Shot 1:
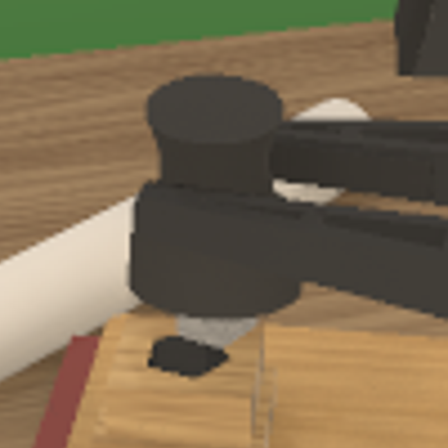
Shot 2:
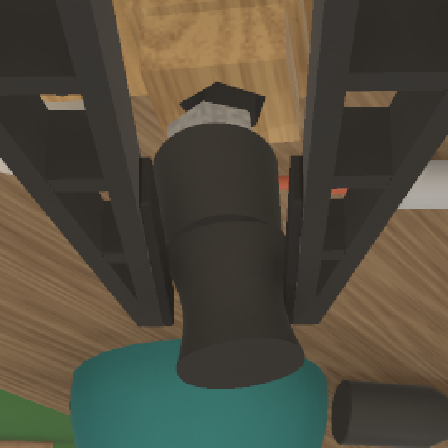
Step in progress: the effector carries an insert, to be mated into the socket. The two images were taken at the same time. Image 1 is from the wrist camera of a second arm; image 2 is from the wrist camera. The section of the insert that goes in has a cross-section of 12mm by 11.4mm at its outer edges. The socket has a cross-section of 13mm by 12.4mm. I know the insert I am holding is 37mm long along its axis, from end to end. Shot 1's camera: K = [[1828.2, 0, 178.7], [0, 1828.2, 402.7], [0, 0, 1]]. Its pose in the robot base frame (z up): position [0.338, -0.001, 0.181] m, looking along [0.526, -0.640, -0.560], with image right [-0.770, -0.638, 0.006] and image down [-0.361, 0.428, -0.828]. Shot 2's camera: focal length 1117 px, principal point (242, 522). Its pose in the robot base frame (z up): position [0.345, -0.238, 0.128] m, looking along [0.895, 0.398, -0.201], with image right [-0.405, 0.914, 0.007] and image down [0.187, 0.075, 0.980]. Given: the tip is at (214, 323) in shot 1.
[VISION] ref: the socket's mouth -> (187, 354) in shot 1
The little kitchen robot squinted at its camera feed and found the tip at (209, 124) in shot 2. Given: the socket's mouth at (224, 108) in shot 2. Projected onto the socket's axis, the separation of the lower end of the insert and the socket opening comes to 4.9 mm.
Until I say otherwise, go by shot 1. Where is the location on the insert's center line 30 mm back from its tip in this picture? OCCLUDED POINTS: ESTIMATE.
(214, 152)
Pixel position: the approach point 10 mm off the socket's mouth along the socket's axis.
(187, 297)
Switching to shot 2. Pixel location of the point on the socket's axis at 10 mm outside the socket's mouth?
(224, 169)
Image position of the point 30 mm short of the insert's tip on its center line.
(234, 317)
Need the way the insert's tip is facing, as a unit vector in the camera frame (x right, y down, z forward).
[-0.12, -0.97, 0.21]
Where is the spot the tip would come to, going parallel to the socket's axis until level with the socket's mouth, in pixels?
(209, 94)
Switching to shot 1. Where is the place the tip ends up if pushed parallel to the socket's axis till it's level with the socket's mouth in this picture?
(214, 351)
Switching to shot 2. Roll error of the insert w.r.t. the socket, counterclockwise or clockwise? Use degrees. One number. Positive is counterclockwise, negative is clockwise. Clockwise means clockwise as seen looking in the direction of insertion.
-1
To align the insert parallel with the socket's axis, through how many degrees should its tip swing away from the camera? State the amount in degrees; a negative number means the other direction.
-1
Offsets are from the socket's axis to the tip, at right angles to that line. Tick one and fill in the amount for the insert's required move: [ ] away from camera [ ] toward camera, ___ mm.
Away from camera, 4 mm
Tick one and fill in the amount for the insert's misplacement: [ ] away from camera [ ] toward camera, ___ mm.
Toward camera, 4 mm
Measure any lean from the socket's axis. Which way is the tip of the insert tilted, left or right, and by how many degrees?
Left, 7 degrees
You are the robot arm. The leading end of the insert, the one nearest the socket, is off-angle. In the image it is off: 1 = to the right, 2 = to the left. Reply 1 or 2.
2
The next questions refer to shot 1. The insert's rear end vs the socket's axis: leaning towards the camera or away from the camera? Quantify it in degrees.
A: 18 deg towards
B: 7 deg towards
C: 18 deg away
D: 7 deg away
B
